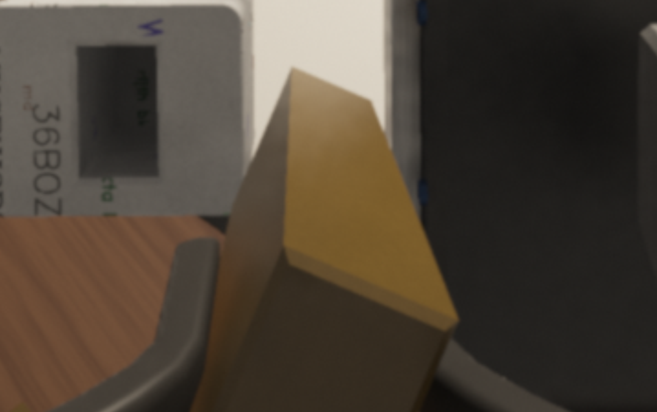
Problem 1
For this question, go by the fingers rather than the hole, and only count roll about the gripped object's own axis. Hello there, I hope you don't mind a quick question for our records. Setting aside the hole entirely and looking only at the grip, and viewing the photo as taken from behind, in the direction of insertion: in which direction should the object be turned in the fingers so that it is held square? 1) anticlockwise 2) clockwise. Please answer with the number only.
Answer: 1

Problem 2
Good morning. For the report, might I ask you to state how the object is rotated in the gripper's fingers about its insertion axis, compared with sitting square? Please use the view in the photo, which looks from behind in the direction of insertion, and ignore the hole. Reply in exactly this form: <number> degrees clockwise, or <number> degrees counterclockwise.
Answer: 24 degrees clockwise

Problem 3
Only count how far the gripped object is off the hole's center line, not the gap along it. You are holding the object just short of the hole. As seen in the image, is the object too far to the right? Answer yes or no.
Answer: Yes

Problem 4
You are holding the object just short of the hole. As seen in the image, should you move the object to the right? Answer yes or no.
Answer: No

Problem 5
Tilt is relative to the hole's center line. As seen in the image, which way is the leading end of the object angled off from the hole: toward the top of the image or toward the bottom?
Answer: bottom

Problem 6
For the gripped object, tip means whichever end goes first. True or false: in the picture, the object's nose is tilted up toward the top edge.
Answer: False

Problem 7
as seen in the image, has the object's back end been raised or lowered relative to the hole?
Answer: it's been raised.

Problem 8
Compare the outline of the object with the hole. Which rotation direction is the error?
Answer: Clockwise

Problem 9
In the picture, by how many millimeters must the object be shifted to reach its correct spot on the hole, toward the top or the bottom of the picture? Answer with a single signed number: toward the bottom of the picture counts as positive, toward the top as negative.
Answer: +0.8 mm

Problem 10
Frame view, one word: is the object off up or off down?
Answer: up
